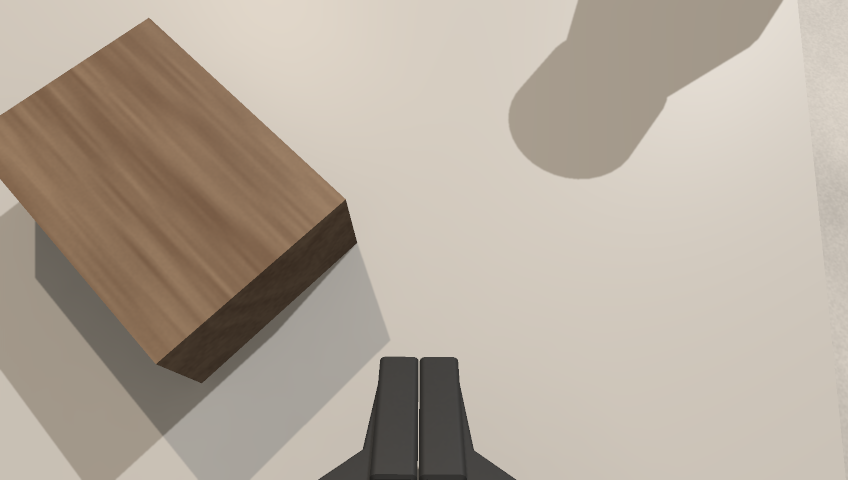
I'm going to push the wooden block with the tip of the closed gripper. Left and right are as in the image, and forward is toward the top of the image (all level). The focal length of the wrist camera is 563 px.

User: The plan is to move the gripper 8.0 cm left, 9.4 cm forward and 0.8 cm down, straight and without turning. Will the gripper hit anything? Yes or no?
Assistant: Yes
